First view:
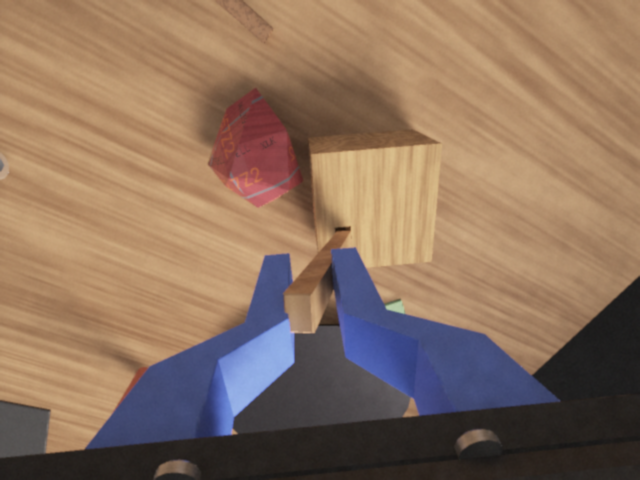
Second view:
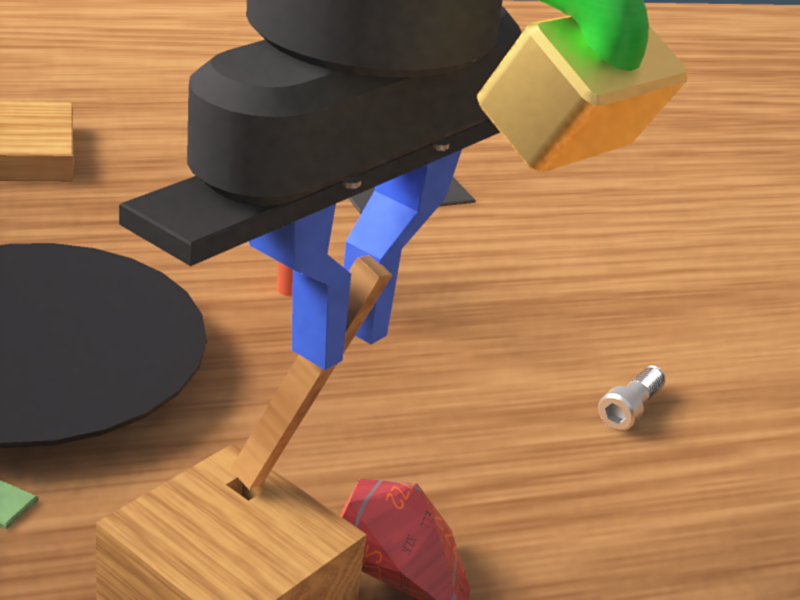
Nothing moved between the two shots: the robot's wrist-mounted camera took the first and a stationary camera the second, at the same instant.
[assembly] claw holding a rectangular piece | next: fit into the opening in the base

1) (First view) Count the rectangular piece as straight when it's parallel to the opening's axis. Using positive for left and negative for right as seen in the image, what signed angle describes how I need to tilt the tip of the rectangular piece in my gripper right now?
9°
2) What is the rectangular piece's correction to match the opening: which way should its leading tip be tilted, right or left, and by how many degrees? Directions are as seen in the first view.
Left, 9 degrees
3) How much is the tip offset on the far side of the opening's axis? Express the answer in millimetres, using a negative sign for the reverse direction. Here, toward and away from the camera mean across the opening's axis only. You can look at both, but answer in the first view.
0.2
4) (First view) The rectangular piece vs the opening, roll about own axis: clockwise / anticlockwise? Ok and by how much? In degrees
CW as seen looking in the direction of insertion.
0°
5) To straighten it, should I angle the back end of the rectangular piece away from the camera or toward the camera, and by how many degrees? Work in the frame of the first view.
Away from the camera, 19 degrees
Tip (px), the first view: x=344, y=240
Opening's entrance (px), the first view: x=343, y=236
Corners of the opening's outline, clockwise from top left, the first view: x=334, y=227, x=350, y=226, x=351, y=245, x=335, y=246
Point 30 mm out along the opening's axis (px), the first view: x=353, y=271
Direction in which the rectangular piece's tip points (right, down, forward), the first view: [0.19, -0.18, 0.96]
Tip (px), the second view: x=246, y=476
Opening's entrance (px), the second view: x=245, y=487
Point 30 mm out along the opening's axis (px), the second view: x=251, y=406
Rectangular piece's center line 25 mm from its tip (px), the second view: x=282, y=417
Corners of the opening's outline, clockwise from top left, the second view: x=225, y=484, x=243, y=473, x=266, y=489, x=248, y=500
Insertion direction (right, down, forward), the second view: [-0.12, 0.84, 0.53]
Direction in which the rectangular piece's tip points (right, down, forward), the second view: [-0.47, 0.74, 0.48]
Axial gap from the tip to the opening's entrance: 3.9 mm
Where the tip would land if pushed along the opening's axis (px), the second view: x=245, y=486
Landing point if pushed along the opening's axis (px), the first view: x=343, y=236
